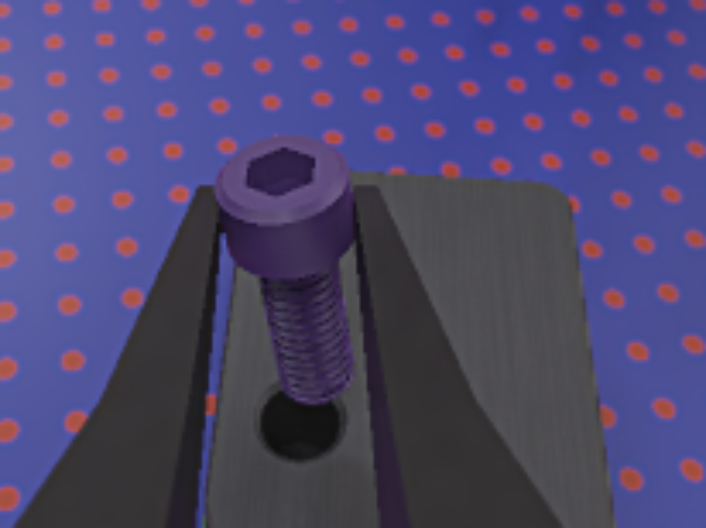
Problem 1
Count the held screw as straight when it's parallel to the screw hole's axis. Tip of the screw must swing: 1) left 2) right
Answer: 1
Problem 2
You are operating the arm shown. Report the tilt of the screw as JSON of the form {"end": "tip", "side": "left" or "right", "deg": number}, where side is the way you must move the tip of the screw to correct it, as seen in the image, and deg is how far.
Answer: {"end": "tip", "side": "left", "deg": 8}
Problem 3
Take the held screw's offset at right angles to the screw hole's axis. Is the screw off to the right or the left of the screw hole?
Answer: It's off to the right.
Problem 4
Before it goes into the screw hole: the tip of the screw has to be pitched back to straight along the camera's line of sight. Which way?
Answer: Away from the lens
